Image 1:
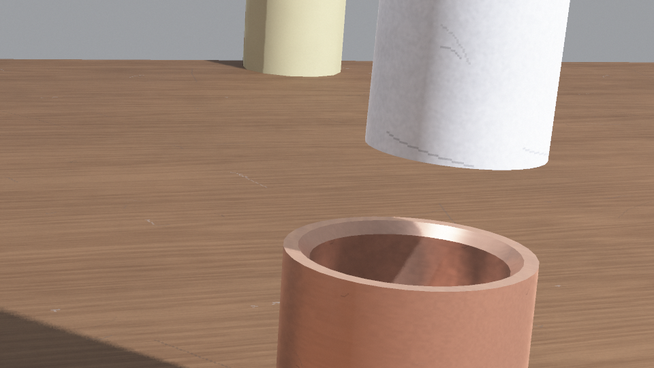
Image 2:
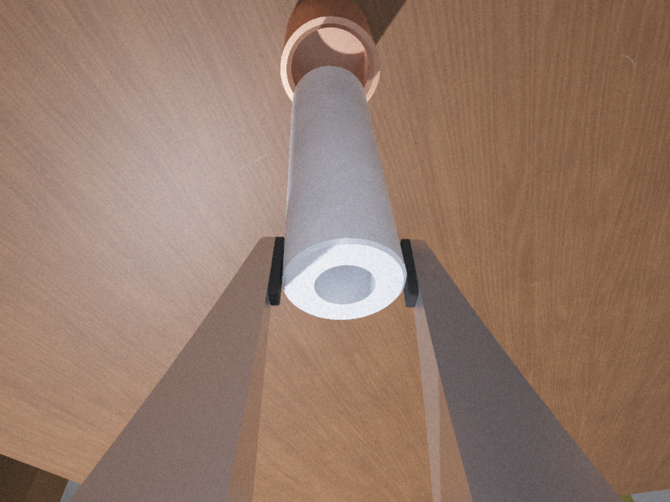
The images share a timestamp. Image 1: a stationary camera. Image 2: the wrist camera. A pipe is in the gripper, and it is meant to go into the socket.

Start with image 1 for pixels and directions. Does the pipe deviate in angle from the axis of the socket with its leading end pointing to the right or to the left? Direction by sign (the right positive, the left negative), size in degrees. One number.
-2
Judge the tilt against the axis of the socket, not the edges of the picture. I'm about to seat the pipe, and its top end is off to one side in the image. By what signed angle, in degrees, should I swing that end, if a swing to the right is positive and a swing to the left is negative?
-2°
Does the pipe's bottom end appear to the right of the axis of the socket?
Yes
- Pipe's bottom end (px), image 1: (455, 148)
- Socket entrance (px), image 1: (410, 250)
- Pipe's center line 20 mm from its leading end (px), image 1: (470, 24)
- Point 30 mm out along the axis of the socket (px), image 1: (425, 70)
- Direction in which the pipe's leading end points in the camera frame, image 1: [-0.09, 0.97, 0.23]
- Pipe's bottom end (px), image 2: (329, 103)
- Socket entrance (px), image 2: (330, 72)
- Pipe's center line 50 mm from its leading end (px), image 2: (335, 176)
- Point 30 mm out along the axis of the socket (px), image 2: (333, 102)
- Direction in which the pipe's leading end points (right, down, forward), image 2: [-0.05, -0.71, 0.70]
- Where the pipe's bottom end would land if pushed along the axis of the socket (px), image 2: (328, 86)
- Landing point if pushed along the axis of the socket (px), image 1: (446, 254)
